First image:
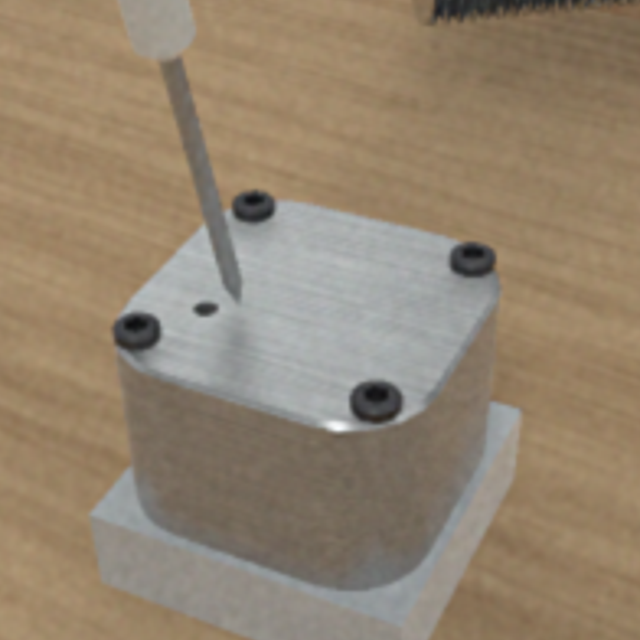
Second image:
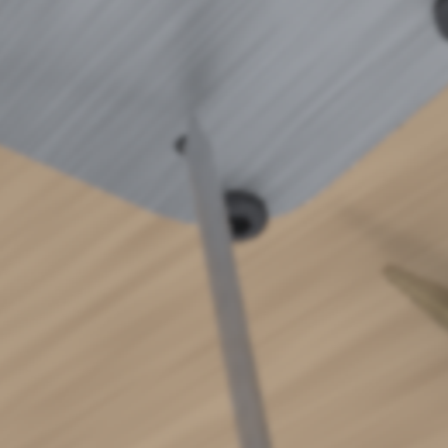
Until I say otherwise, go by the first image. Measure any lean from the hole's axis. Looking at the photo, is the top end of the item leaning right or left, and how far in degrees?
Left, 9°
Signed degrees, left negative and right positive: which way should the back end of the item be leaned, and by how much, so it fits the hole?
+9°
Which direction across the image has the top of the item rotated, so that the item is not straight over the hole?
Left
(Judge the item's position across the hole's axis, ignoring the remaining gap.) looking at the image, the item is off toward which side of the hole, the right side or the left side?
the right side
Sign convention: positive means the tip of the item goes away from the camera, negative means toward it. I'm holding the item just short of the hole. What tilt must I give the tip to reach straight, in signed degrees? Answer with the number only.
-9
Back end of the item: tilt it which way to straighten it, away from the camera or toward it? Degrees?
Away from the camera, 9°
